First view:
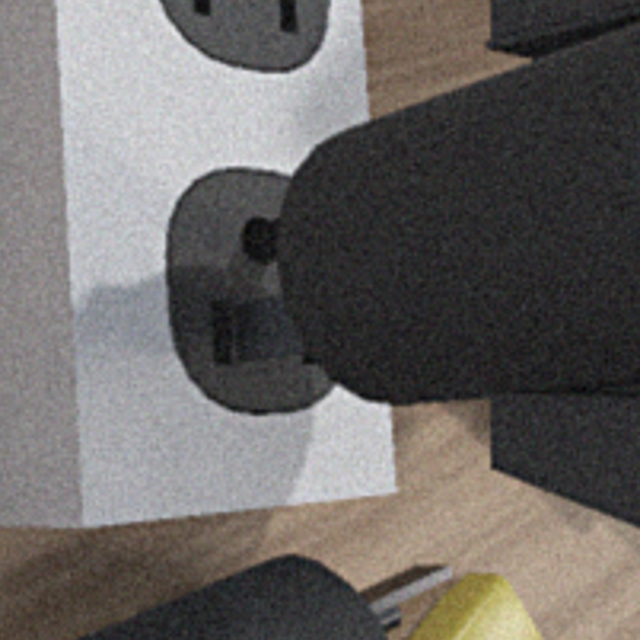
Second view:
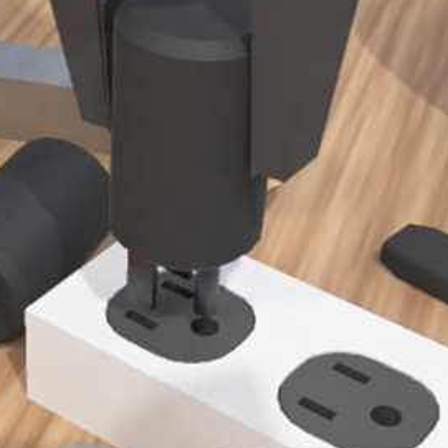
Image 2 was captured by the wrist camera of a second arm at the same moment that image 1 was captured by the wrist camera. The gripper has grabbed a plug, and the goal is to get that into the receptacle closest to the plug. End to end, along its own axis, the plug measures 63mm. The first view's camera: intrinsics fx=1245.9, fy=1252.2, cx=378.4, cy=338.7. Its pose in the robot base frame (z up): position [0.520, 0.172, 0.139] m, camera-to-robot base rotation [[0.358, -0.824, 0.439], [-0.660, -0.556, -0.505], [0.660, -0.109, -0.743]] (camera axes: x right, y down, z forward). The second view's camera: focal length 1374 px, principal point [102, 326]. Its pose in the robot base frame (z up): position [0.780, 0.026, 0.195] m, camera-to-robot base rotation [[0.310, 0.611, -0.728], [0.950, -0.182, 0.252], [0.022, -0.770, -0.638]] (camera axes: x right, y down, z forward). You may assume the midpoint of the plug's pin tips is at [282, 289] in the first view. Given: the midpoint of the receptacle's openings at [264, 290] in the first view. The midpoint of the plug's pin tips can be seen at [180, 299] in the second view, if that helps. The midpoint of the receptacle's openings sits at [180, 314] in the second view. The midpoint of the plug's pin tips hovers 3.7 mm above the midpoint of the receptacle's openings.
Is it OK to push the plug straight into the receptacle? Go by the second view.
Yes. It's lined up and straight, so slide it straight in.
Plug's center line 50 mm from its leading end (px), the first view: [635, 211]
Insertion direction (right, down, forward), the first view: [-0.66, 0.11, 0.74]
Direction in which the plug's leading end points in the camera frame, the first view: [-0.66, 0.10, 0.75]
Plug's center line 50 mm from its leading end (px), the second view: [196, 75]
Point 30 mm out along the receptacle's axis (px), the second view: [189, 190]
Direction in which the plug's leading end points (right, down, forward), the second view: [-0.02, 0.77, 0.63]
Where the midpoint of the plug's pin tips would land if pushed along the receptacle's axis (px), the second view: [179, 313]
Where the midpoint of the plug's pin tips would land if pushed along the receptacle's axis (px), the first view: [263, 293]
